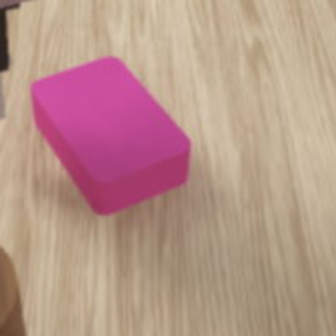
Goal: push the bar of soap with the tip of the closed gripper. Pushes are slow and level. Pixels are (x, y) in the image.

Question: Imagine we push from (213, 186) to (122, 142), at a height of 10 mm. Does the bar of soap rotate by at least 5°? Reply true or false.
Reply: false

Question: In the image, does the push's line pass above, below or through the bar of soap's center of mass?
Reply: Through it

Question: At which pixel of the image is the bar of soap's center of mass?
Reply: (107, 130)

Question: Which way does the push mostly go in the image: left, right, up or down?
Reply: left
